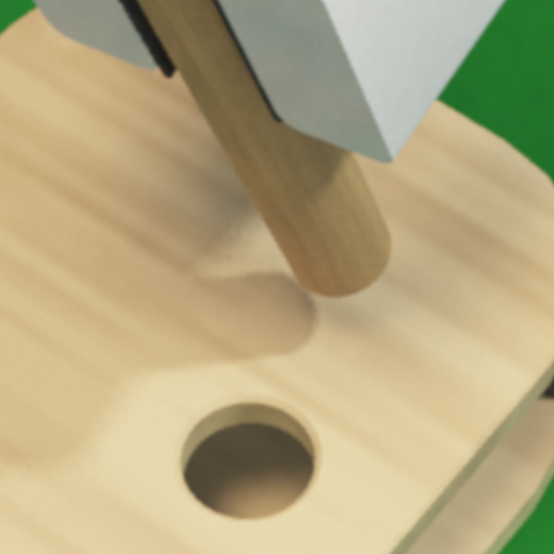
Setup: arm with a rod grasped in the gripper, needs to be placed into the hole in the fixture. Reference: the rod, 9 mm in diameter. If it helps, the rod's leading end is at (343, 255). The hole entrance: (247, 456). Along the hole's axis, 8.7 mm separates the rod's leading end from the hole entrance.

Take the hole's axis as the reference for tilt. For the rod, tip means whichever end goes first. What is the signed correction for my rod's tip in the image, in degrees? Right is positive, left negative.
-13°
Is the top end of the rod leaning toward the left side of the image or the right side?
Left side
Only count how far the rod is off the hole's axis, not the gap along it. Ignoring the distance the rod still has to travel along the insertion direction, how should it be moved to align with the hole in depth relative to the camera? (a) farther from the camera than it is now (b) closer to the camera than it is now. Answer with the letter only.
b
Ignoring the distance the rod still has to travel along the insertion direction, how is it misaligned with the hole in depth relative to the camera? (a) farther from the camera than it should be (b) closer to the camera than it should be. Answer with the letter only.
a
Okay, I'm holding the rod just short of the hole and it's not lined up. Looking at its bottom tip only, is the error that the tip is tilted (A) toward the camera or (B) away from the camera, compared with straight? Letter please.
B
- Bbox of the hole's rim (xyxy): [179, 398, 315, 516]
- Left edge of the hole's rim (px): (179, 460)
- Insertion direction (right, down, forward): [-0.04, 0.47, 0.88]
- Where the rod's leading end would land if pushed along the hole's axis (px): (344, 311)
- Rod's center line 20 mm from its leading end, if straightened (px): (340, 107)
